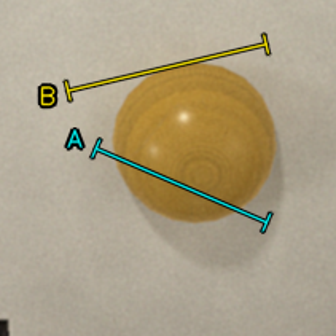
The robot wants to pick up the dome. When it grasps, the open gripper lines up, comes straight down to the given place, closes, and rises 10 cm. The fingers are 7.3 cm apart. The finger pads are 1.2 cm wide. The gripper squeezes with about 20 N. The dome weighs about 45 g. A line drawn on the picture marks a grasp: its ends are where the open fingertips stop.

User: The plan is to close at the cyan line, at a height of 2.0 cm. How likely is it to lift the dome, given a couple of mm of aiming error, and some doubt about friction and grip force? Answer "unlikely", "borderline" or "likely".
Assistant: unlikely
